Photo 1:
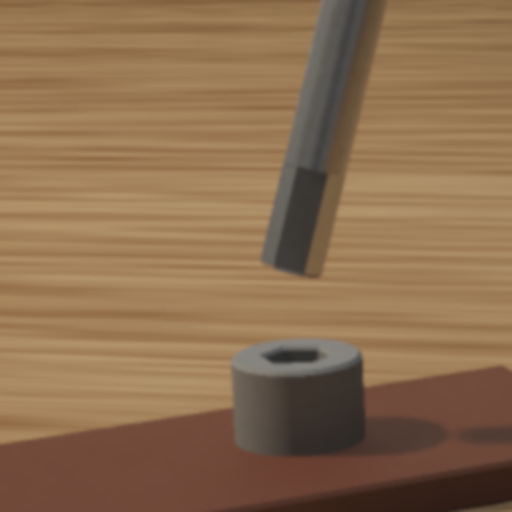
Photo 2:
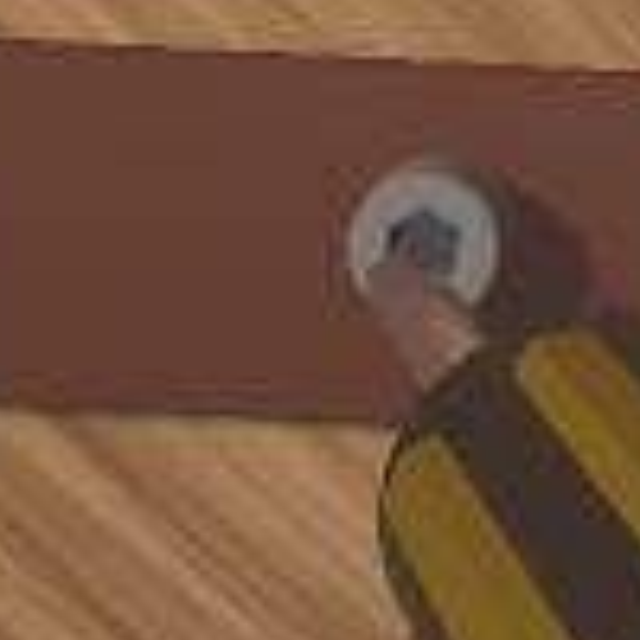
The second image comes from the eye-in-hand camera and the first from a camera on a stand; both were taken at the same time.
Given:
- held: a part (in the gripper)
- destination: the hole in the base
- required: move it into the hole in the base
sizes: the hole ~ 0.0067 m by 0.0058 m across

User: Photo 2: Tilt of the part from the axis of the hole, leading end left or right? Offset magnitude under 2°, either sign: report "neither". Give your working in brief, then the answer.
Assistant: Leading end at x=401, y=281
50 mm back along its center line: x=528, y=458
If it were straight, that would be at x=278, y=476
The difference has a component of 244.1 px right
At about 15.76 px/mm, that's 244.1 / 15.76 = 15.5 mm
Its tail end leans asin(15.5 / 50) = 18° that way, so its leading end points left
=> Left
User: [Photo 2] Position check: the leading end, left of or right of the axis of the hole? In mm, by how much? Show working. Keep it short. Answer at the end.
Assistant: Leading end at x=401, y=281, hole at x=423, y=250
Gap along the axis ≈ 8.3 mm
Pushed straight in, it lands at x=416, y=257
Its miss has a component of 6.6 px left
Scale that way ≈ 12.0 px/mm
Offset = 6.6 / 12.0 = 0.5 mm
=> Left, 0.5 mm
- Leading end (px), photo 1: x=290, y=272
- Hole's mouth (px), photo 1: x=296, y=354
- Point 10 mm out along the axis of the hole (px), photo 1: x=291, y=252
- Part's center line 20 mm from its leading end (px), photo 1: x=339, y=65
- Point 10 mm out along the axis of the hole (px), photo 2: x=404, y=279
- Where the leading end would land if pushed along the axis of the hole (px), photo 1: x=294, y=356
